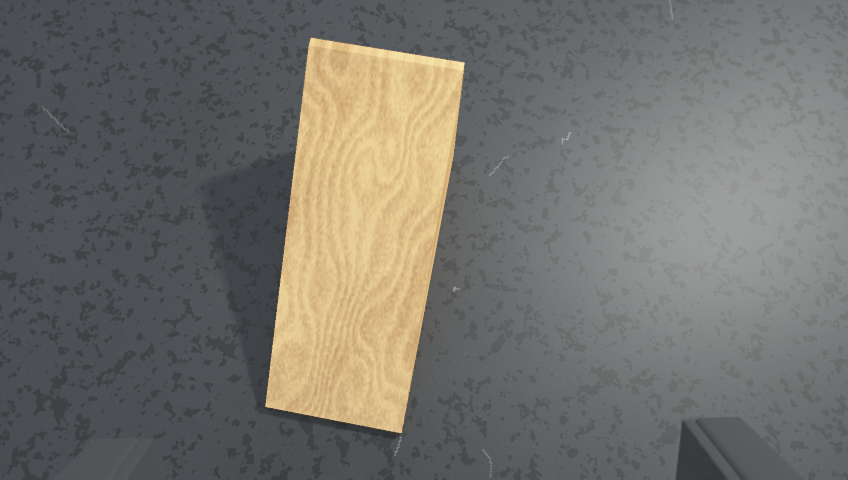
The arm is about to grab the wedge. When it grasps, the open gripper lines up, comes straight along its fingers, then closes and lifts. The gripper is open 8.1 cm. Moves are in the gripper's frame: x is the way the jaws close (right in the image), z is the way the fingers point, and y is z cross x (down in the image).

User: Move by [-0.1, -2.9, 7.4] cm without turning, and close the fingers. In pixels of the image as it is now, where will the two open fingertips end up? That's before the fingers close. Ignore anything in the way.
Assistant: [254, 197] and [565, 188]

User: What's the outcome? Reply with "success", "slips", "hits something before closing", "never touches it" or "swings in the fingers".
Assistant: success

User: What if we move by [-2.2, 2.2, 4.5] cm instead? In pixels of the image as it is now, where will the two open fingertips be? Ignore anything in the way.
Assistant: [159, 436] and [498, 424]

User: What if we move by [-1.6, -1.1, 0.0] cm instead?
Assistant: [42, 425] and [577, 407]
